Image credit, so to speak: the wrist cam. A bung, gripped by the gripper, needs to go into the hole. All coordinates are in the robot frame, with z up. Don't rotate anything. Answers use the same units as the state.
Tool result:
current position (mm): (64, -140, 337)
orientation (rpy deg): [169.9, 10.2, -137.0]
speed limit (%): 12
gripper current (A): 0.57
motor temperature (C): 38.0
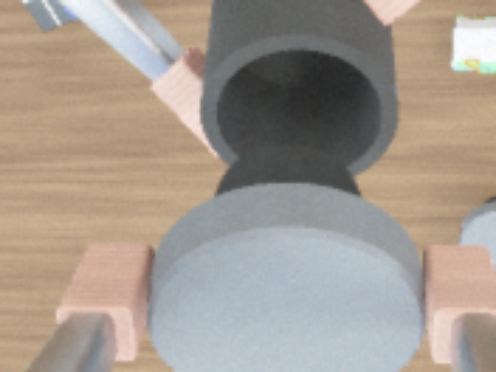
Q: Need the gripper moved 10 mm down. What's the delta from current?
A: (0, 0, -10)
